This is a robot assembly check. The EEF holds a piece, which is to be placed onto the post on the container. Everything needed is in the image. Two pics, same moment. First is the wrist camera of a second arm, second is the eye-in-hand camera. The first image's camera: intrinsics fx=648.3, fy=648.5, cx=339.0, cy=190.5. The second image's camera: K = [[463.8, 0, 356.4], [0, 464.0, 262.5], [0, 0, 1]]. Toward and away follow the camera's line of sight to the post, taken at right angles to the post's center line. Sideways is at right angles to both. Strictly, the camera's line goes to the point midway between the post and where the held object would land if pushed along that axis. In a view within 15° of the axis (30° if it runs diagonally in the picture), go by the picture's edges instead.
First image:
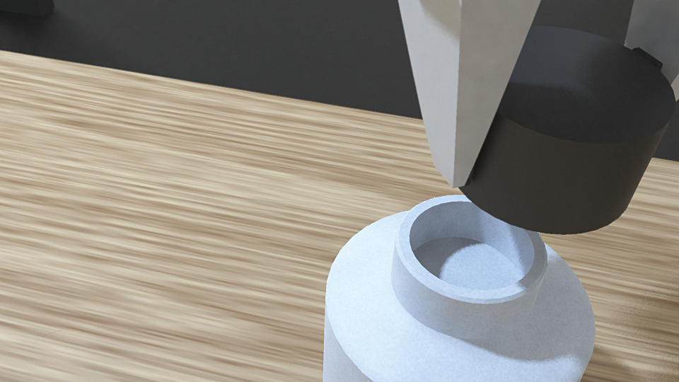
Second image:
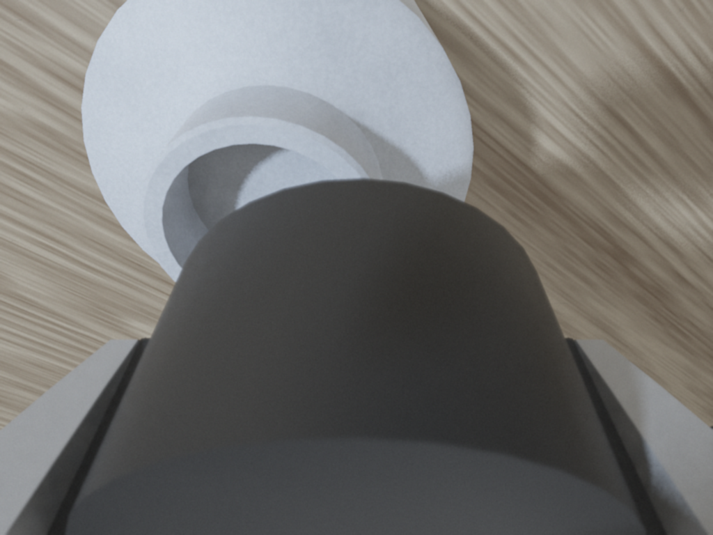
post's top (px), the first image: [471, 242]
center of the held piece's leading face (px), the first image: [537, 168]
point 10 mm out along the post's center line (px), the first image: [477, 218]
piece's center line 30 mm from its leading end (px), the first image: [567, 79]
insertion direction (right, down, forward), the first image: [-0.03, 0.76, 0.65]
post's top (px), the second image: [265, 238]
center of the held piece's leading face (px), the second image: [358, 332]
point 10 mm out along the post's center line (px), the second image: [255, 272]
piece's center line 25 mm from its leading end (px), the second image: [355, 516]
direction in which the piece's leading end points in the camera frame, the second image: [0.02, -0.65, 0.76]
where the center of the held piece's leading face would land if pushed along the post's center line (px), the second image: [358, 239]
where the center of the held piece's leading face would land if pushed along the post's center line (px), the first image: [519, 228]
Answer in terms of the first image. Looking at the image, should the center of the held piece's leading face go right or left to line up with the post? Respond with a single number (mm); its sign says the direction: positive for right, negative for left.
-12.6
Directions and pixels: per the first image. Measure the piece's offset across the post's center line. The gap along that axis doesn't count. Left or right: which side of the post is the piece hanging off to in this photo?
right
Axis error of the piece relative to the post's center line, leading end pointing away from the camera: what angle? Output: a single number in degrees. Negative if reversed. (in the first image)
3
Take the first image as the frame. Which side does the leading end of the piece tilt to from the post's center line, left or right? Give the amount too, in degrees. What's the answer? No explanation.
left, 1 degree
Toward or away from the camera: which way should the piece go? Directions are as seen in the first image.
Toward the camera
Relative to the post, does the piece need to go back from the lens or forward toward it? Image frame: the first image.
Forward toward the lens, 11.8 mm.
